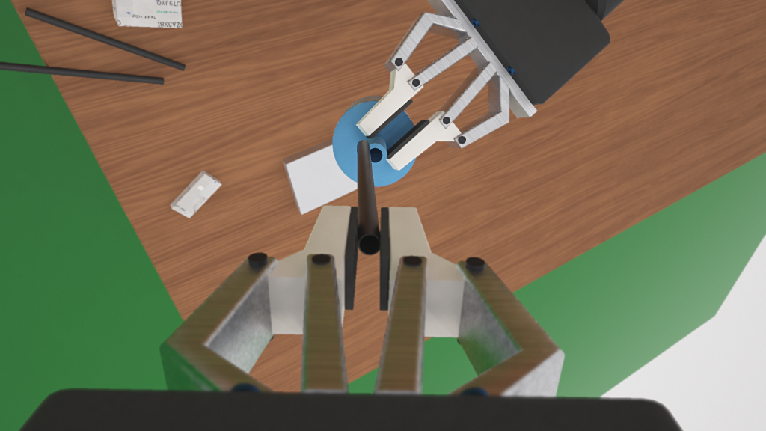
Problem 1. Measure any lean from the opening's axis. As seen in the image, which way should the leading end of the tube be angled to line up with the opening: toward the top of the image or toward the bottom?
bottom

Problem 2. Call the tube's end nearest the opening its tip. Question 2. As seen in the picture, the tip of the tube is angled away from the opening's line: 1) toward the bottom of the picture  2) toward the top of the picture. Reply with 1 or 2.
2

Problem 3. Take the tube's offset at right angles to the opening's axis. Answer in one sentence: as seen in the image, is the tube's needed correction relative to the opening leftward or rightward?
Its needed correction is rightward.

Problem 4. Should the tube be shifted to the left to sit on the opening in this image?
No

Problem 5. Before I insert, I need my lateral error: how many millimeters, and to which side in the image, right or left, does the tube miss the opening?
6 mm, left

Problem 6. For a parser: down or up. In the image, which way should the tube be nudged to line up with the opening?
down

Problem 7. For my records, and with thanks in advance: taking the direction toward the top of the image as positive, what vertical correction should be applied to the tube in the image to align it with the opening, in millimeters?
-5 mm

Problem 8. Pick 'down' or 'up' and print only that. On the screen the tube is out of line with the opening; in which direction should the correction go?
down

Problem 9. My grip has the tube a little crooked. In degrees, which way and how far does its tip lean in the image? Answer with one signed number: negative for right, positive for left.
2°

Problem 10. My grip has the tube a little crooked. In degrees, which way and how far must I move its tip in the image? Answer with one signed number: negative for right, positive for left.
-2°
